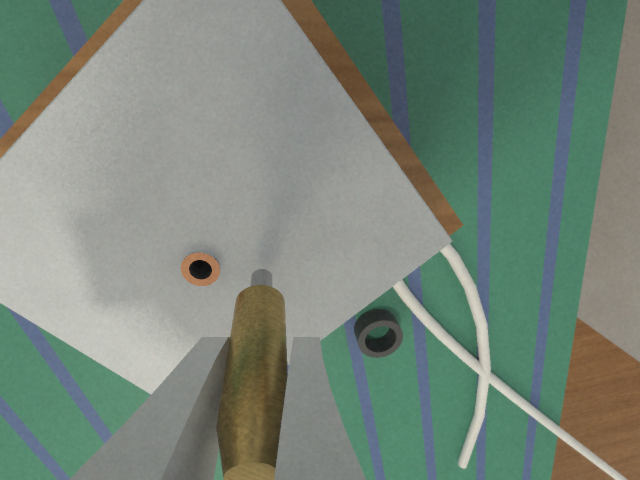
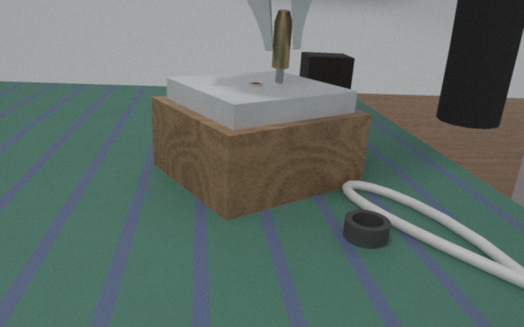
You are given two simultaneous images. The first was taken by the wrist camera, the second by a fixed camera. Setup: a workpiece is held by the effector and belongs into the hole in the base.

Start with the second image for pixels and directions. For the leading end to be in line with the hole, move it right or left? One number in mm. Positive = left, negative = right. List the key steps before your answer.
Leading end at [279, 82], hole at [255, 83]
Gap along the axis ≈ 1.7 mm
Pushed straight in, it lands at [278, 85]
Its miss has a component of 23.1 px right
Scale that way ≈ 1.48 px/mm
Offset = 23.1 / 1.48 = 15.6 mm
Final answer: 15.6

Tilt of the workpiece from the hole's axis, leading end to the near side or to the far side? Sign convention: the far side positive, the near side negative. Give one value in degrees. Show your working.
If it were straight, the workpiece would be seen about 80° from end-on
It's seen about 72° from end-on
Its tail end leans 80 - 72 = 8° to the near side, so its leading end points to the far side
Final answer: 8

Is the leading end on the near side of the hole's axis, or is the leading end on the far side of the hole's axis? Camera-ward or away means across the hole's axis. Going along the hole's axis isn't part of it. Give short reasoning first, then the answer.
The second image: leading end at [279, 82], hole at [255, 83]
The first image: leading end at [262, 275], hole at [200, 269]
Let g be the gap along the axis, d the offset away from the second image's camera, and s the offset to the right in the second image
s ≈ 15.6 mm
In the second image it looks 1.1 mm out along the axis: 0.98 g + 0.18 d = 1.1
In the first image it looks -4.3 mm out along the axis: 0.51 g - 0.74 d - 0.45 s = -4.3
Solving: g = 1.6 mm, d = -2.6 mm
Final answer: Near side
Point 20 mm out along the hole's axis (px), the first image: [178, 316]
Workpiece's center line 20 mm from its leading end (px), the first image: [258, 333]
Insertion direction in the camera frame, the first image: [-0.12, -0.39, 0.91]
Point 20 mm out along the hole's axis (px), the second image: [257, 53]
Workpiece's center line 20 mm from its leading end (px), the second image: [281, 53]
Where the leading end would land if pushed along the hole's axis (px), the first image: [262, 272]

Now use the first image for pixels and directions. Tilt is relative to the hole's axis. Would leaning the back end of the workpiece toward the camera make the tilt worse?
No

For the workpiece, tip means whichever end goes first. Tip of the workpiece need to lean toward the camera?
No
